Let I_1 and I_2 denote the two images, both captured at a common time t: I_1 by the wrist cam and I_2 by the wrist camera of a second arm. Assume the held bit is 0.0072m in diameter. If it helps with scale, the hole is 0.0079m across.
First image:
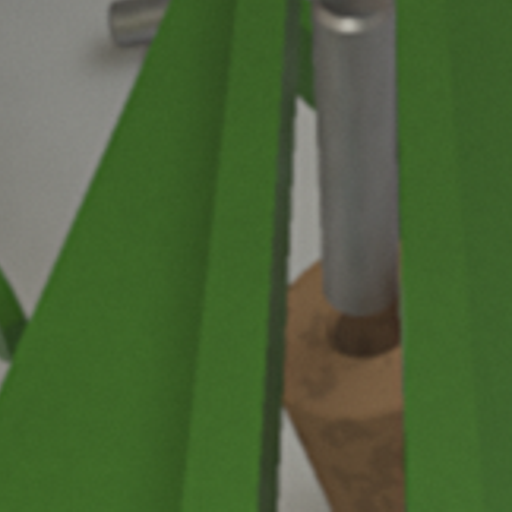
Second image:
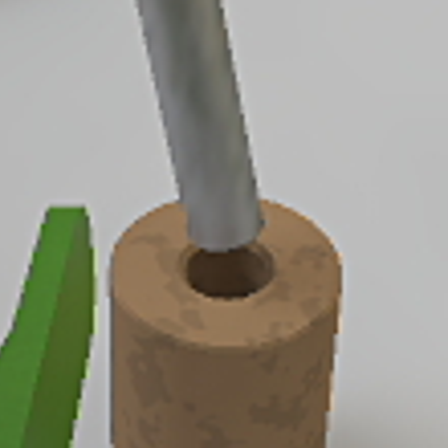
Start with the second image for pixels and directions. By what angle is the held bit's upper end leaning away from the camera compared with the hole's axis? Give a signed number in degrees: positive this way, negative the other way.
9
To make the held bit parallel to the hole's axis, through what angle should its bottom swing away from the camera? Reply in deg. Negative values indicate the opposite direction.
9
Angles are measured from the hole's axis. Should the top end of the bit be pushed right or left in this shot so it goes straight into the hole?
Right.
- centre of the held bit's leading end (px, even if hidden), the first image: [360, 291]
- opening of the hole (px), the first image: [371, 319]
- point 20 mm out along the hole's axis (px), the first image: [310, 170]
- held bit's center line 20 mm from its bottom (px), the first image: [356, 131]
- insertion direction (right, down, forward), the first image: [0.29, 0.82, 0.50]
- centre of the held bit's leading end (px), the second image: [227, 235]
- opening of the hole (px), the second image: [226, 266]
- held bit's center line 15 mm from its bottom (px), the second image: [197, 92]
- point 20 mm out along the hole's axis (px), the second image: [233, 95]
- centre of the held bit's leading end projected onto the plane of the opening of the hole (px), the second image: [225, 266]
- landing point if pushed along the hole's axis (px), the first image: [372, 319]
